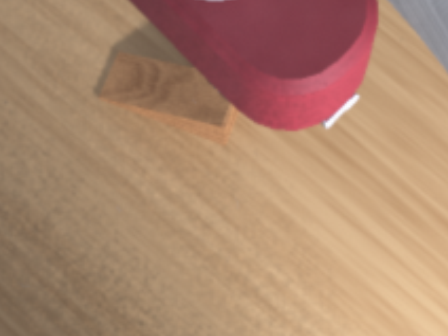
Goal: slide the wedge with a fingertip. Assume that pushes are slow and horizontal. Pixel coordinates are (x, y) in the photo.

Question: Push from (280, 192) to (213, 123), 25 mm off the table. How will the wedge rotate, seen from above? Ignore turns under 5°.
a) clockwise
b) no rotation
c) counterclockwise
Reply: b
